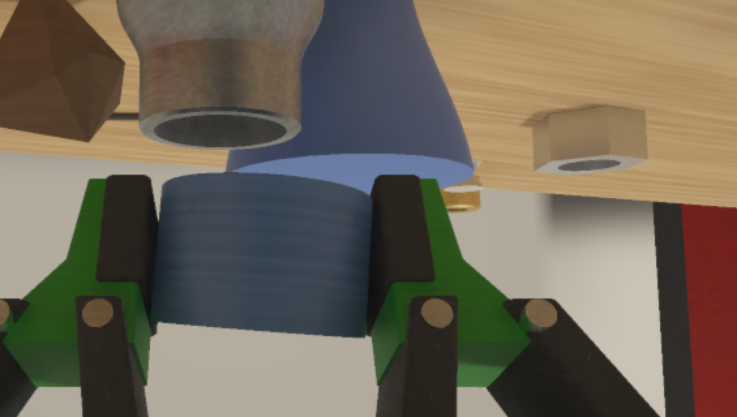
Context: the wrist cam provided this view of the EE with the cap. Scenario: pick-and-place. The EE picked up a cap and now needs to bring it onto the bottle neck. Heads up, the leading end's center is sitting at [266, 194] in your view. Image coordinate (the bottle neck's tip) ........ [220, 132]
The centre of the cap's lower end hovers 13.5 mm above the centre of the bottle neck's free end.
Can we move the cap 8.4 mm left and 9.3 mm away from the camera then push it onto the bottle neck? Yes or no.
No. Tilt the cap's tail end 4 deg right, pivoting on its leading end. Then make that move, and guide it straight on.
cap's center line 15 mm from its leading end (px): [260, 280]
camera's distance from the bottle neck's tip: 13.7 cm
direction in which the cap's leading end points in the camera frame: [0.08, -0.99, 0.12]
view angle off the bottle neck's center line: 76 deg
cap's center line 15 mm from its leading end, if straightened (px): [266, 280]
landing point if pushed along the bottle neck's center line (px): [266, 119]
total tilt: 5 deg
